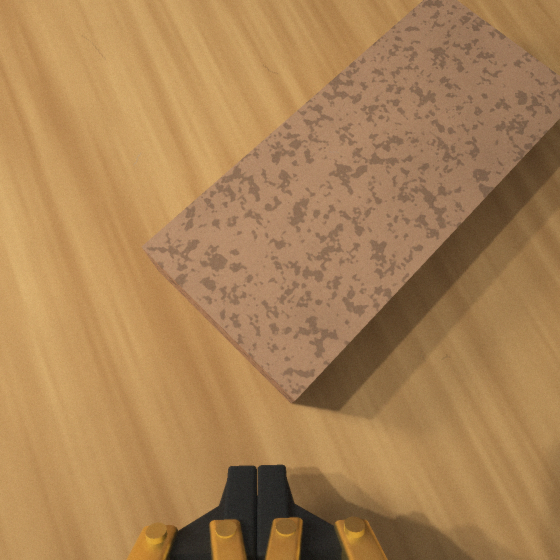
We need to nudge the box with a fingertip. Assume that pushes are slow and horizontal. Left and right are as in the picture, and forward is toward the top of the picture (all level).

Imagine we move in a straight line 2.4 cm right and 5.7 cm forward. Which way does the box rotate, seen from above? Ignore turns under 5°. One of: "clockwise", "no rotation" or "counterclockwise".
no rotation

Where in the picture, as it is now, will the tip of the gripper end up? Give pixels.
(337, 280)

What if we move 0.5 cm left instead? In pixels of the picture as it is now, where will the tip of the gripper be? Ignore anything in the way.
(237, 484)
